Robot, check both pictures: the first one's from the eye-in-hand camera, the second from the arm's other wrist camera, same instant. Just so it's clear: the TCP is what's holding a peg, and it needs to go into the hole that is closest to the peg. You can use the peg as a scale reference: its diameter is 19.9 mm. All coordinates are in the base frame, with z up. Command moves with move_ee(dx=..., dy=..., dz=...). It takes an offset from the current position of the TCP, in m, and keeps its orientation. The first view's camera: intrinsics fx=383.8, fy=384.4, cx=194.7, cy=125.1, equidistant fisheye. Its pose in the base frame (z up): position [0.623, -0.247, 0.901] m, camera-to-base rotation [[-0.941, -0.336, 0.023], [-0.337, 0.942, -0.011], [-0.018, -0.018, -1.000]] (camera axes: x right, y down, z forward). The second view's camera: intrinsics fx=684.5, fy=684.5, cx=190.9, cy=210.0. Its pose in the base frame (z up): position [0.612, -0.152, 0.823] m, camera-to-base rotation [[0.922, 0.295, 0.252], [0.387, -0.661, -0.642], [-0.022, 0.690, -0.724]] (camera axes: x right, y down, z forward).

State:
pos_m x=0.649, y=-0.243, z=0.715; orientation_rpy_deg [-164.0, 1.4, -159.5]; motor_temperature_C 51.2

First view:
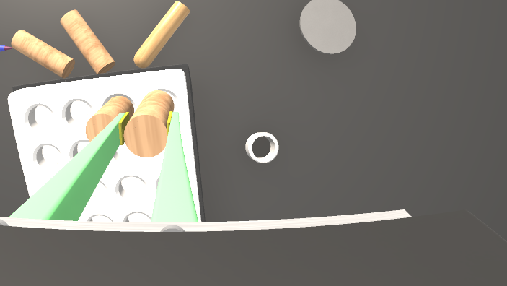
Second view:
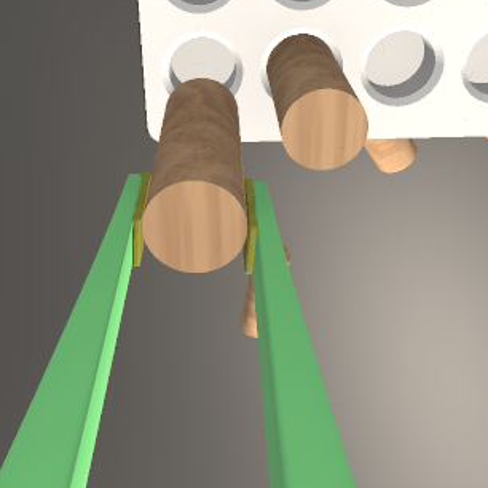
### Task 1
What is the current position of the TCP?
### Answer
x=0.649, y=-0.243, z=0.715
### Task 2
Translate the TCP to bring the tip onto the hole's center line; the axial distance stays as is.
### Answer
move_ee(dx=-0.002, dy=0.004, dz=-0.001)
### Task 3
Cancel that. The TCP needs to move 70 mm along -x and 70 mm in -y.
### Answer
move_ee(dx=-0.070, dy=-0.070, dz=0.000)
